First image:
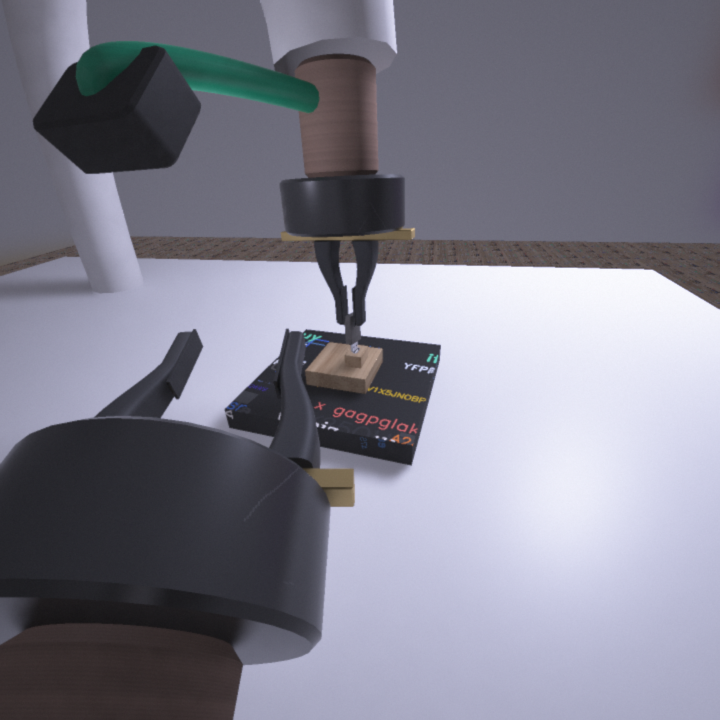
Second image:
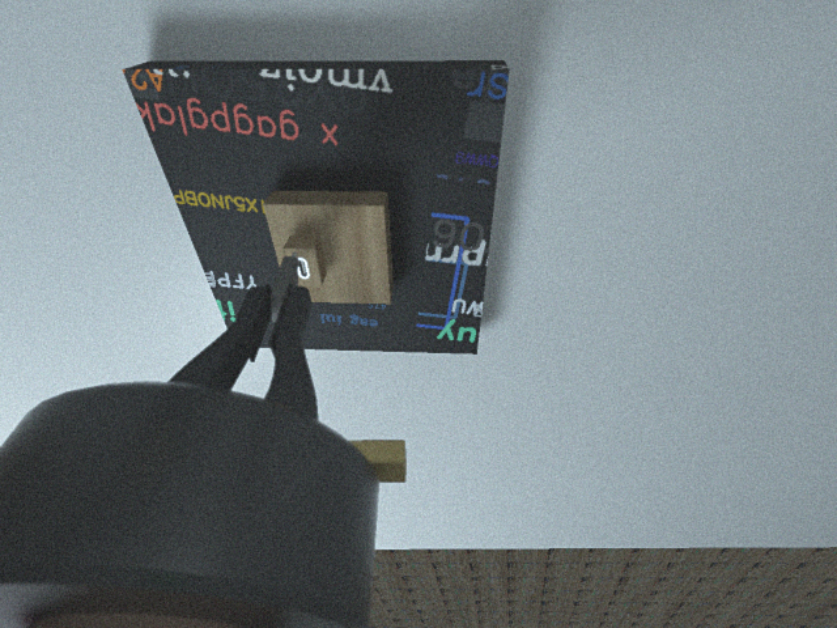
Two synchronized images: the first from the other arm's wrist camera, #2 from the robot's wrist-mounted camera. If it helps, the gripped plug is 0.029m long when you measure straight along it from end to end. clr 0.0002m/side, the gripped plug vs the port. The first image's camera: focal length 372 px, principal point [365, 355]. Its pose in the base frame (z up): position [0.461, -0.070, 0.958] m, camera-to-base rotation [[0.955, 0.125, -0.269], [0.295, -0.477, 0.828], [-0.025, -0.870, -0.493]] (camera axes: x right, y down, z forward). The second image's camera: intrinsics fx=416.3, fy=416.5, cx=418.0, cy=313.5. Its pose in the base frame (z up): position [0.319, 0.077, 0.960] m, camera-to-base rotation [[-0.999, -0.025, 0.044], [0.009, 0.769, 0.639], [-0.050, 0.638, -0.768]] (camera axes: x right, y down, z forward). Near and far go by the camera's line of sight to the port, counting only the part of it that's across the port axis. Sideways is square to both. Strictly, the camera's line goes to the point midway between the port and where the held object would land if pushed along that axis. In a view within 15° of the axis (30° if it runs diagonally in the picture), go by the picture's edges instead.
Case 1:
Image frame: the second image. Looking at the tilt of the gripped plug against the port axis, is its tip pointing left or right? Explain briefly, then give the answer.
Tip at [295, 260]
20 mm back along its center line: [283, 293]
If it were straight, that would be at [280, 290]
The difference has a component of 4.8 px right
At about 2.91 px/mm, that's 4.8 / 2.91 = 1.6 mm
Its tail end leans asin(1.6 / 20) = 5° that way, so its tip points left
So: left

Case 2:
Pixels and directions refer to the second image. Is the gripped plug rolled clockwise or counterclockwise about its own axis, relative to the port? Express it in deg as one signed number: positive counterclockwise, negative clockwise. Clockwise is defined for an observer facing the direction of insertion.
-12

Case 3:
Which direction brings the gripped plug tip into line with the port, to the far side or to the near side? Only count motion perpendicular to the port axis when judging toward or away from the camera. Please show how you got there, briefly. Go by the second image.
The second image: tip at [295, 260], port at [302, 268]
The first image: tip at [354, 349], port at [356, 350]
Let g be the gap along the axis, d the offset away from the second image's camera, and s the offset to the right in the second image
s ≈ -3.9 mm
In the second image it looks -1.7 mm out along the axis: 0.61 g + 0.79 d + 0.01 s = -1.7
In the first image it looks 0.5 mm out along the axis: 0.88 g + 0.3 d + 0.37 s = 0.5
Solving: g = 4.0 mm, d = -5.2 mm
So: far side
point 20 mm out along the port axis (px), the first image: [355, 327]
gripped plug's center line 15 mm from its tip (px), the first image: [353, 331]
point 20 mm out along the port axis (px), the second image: [288, 297]
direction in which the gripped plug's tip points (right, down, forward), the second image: [0.00, -0.70, 0.71]
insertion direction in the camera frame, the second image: [0.05, -0.64, 0.77]
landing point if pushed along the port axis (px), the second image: [298, 254]
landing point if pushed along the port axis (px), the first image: [354, 354]

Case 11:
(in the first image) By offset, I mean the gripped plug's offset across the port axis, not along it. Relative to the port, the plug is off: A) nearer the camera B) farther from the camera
A

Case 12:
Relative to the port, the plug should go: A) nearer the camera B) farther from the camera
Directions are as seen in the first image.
B

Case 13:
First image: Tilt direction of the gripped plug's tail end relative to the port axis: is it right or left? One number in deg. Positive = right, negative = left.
-1

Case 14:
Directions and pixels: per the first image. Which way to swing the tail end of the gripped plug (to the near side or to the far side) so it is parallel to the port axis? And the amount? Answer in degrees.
5° to the near side
